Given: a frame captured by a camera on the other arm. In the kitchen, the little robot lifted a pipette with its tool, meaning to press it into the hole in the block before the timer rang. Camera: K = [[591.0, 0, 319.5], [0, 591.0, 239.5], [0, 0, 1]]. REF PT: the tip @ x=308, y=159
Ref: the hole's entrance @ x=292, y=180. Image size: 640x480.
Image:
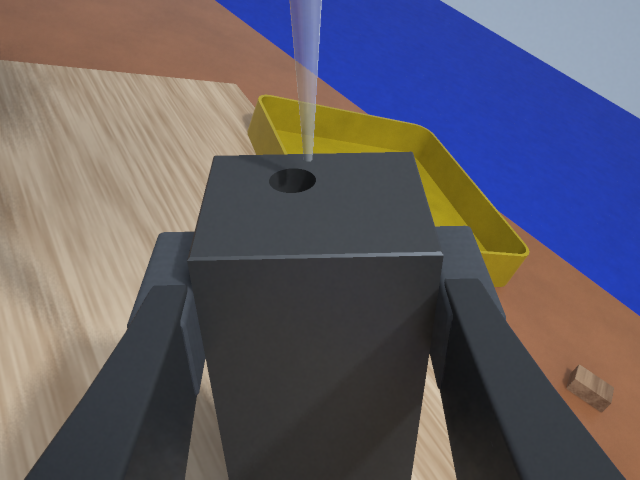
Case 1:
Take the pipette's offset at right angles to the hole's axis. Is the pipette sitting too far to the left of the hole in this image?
No

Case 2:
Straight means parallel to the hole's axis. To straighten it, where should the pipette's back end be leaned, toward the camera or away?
It should be leaned away from the camera.

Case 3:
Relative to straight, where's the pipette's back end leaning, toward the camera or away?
It's leaning toward the camera.
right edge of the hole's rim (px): x=316, y=179
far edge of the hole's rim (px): x=292, y=168
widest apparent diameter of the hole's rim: 47 px
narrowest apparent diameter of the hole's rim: 24 px
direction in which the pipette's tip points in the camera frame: [0.00, 0.78, 0.63]
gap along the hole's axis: 4.8 mm
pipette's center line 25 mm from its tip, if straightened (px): x=304, y=19
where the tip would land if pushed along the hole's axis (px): x=308, y=181
